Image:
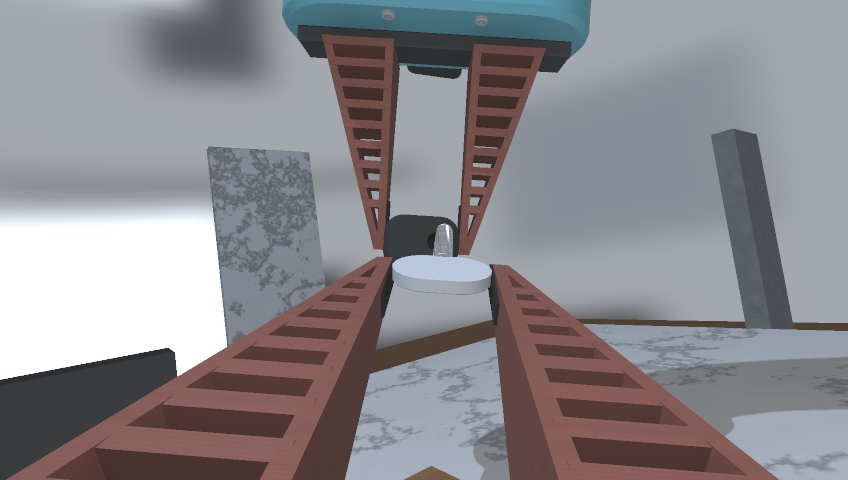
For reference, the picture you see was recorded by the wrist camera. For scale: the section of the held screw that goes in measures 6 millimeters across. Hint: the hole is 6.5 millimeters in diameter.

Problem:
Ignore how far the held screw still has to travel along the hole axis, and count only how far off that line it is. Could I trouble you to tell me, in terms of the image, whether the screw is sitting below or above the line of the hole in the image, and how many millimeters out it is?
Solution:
Above, 2.9 mm
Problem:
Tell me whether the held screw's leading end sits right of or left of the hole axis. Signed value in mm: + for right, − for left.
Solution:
2.9
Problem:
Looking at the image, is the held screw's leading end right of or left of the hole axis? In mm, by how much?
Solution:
right, 2.9 mm
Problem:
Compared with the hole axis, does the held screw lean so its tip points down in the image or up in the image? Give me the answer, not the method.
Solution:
up
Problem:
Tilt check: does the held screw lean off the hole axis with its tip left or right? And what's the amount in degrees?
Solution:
right, 3°
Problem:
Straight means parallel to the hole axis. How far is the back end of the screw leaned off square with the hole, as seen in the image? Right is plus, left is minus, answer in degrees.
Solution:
-3°
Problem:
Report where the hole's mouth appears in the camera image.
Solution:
(435, 241)
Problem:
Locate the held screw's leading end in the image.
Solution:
(444, 231)
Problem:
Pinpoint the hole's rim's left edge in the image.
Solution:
(427, 241)
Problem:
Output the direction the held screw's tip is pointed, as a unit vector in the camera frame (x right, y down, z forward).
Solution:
[0.05, -0.28, 0.96]
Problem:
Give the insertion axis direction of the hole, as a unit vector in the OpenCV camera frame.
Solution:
[0.00, 0.08, 1.00]
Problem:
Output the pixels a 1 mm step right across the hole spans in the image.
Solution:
2.6
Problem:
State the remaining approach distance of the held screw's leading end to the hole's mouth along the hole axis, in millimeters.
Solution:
Unclear when looking along the axis: roughly 4 to 21 mm. A look from the side would settle it.
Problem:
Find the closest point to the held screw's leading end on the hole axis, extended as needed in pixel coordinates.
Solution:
(436, 239)
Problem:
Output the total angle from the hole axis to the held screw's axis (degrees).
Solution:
21°
